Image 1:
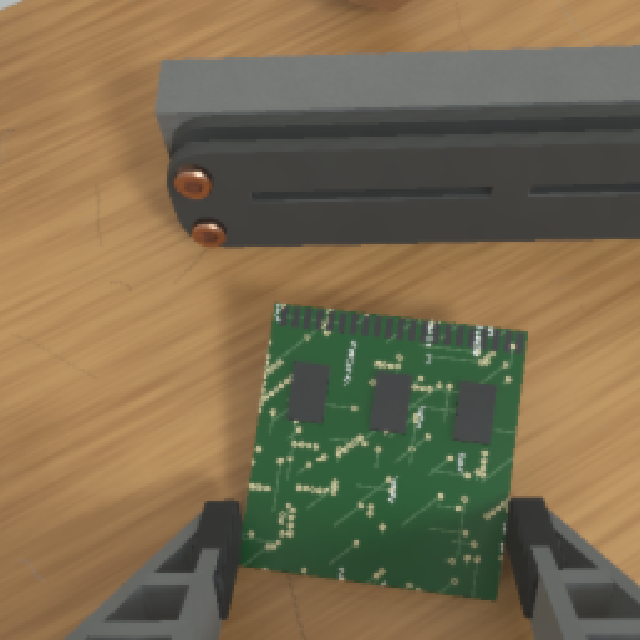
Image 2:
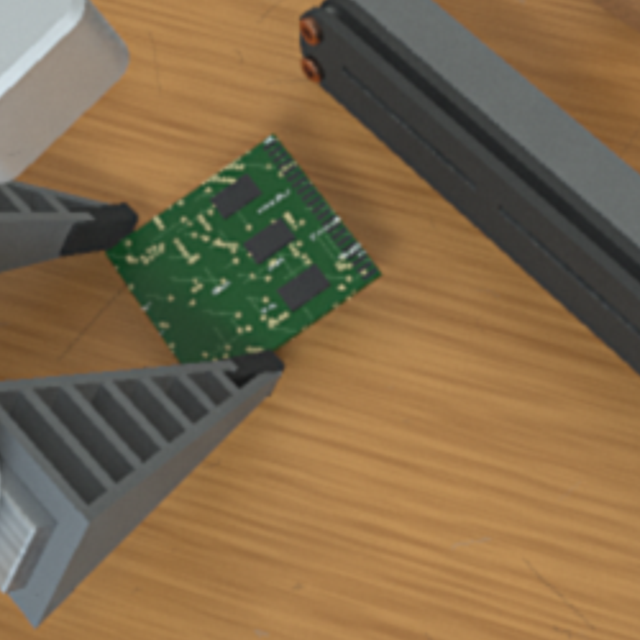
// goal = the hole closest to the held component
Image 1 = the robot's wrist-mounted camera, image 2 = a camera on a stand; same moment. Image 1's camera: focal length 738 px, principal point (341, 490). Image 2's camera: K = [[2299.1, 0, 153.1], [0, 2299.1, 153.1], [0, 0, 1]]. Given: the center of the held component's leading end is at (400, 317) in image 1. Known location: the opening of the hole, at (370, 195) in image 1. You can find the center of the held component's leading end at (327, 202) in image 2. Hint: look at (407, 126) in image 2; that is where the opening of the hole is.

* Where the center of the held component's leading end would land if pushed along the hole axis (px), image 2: (421, 138)
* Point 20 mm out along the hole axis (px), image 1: (371, 286)

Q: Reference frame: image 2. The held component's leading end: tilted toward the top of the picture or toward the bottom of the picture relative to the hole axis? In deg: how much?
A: Up, 1.3°
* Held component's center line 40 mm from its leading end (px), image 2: (174, 310)
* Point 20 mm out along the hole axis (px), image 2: (336, 173)
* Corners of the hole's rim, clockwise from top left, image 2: (342, 65), (474, 183), (474, 189), (342, 71)

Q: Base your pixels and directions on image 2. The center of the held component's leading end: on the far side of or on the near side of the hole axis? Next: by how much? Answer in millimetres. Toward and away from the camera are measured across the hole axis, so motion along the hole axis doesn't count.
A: Near side, 2.6 mm

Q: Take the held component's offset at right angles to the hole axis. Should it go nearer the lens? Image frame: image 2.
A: No
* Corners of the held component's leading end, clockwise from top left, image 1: (276, 302), (526, 330), (525, 333), (277, 305)
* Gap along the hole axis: 26.7 mm
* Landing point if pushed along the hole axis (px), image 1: (396, 194)
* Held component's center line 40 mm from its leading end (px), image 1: (369, 551)
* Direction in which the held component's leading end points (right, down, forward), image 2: [0.82, -0.57, 0.02]

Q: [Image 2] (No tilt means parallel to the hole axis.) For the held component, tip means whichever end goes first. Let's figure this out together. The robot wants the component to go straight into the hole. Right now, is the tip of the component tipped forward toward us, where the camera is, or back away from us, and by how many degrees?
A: Forward toward us, 18.1 degrees.

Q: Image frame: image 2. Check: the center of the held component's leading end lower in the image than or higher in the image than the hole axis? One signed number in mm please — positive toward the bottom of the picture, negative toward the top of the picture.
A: 4.1
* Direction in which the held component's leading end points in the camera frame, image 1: [0.13, -0.99, 0.07]

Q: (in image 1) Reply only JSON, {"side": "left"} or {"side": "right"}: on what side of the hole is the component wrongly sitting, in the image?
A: {"side": "right"}

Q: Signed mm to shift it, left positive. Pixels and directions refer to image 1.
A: 4.8 mm
